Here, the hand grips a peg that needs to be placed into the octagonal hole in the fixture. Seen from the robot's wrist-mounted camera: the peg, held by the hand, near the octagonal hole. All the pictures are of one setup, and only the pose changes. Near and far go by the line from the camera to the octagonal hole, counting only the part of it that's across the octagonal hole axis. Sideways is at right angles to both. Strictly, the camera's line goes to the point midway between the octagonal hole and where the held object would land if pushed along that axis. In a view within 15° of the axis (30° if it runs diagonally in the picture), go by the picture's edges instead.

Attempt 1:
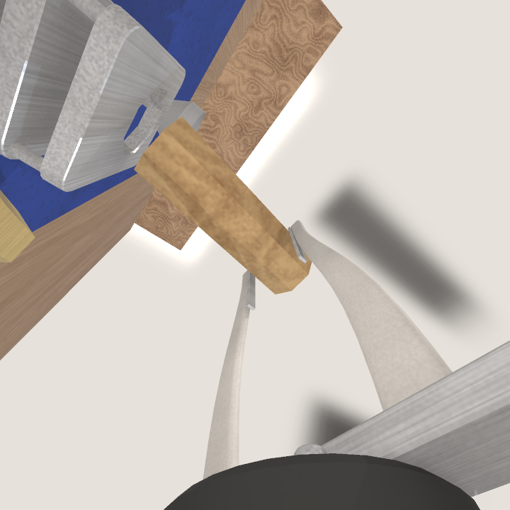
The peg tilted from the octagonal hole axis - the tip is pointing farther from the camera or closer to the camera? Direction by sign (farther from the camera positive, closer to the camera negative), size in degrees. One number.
-2
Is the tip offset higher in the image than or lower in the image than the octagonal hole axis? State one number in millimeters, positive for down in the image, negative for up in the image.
4
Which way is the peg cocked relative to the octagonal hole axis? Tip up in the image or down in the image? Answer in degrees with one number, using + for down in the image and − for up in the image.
-9
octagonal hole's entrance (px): (145, 123)

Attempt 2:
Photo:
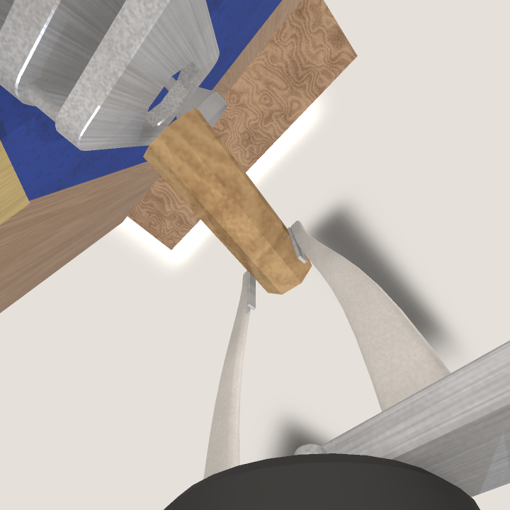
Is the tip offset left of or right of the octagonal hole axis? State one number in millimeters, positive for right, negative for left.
-12
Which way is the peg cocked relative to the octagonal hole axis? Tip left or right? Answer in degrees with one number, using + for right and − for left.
7
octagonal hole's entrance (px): (171, 98)

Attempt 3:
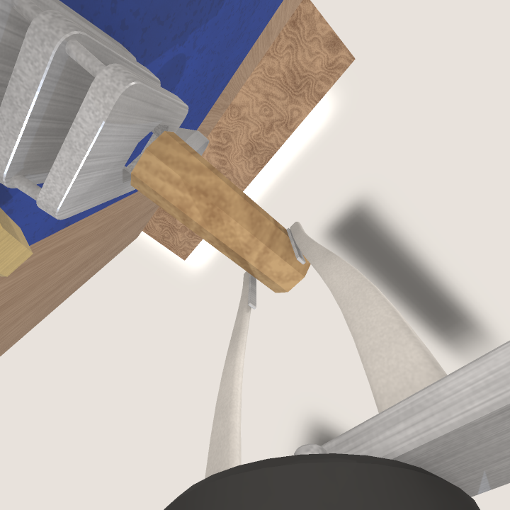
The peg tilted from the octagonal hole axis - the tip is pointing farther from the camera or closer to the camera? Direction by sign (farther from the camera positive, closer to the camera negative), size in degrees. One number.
0
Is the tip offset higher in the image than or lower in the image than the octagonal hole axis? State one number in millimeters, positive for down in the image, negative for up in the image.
0
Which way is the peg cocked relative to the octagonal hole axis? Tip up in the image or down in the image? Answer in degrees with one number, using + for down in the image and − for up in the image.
0
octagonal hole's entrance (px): (146, 154)

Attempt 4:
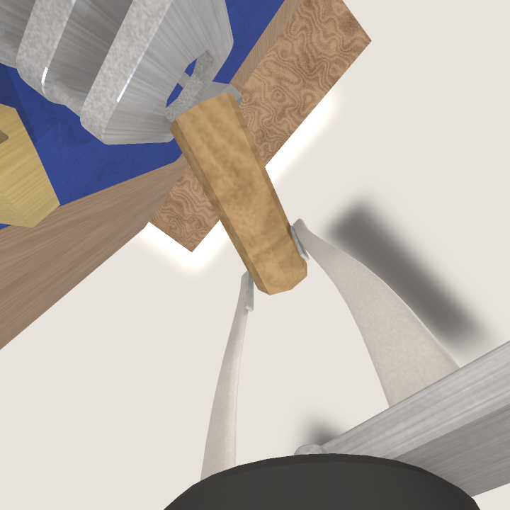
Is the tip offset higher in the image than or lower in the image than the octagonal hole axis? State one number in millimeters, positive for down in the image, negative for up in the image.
3
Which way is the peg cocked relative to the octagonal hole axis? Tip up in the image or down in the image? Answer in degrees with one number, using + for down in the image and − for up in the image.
-23
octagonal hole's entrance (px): (188, 90)

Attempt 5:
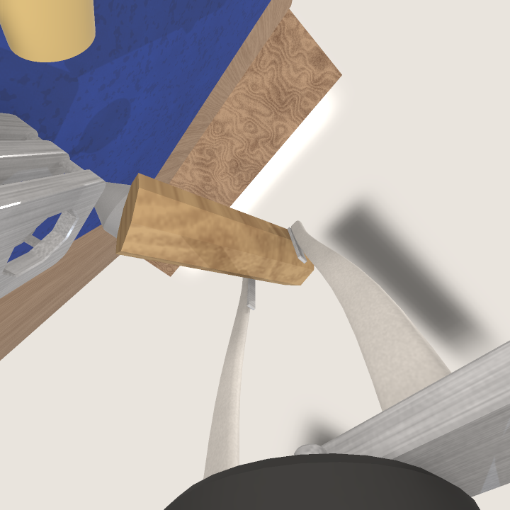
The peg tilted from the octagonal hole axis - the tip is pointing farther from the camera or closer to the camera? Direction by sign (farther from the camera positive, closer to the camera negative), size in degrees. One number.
-15
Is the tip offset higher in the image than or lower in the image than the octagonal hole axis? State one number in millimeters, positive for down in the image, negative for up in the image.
-29
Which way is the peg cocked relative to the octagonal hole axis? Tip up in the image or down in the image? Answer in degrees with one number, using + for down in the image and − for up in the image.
25
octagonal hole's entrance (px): (45, 242)

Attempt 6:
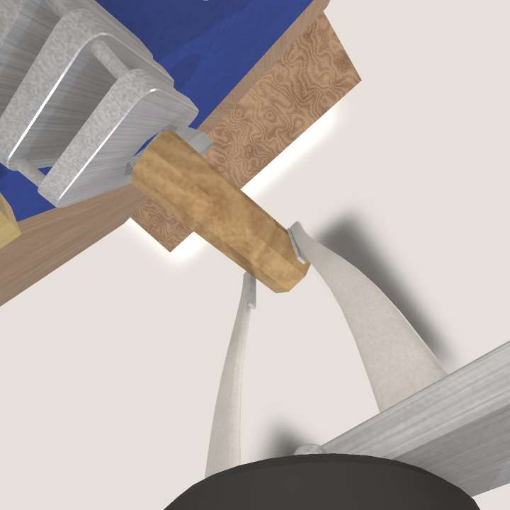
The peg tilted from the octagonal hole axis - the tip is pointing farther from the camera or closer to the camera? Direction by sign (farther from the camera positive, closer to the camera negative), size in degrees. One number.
2
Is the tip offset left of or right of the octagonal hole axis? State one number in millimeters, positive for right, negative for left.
-2
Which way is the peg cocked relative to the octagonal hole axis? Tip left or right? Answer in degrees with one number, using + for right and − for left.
-7
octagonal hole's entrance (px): (151, 150)
